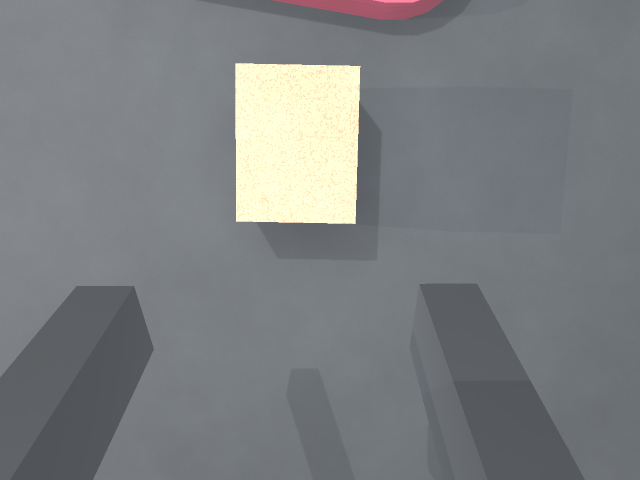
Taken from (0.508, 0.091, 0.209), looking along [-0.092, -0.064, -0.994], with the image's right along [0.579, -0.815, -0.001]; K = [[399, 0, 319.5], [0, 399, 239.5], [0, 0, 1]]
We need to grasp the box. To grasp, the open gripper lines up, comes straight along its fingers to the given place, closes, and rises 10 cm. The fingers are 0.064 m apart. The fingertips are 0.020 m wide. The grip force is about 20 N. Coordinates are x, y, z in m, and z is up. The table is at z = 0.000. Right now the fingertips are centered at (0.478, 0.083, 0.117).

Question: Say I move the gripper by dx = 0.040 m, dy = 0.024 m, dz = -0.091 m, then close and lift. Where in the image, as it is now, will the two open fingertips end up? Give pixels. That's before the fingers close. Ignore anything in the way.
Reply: (235, 156) and (377, 155)

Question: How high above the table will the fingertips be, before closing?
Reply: 0.025 m

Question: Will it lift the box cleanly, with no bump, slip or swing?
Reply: Yes

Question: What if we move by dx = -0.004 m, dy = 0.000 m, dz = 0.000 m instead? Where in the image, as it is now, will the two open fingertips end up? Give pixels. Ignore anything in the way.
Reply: (136, 331) and (404, 329)

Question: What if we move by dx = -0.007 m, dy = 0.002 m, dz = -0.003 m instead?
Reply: (129, 333) and (390, 331)
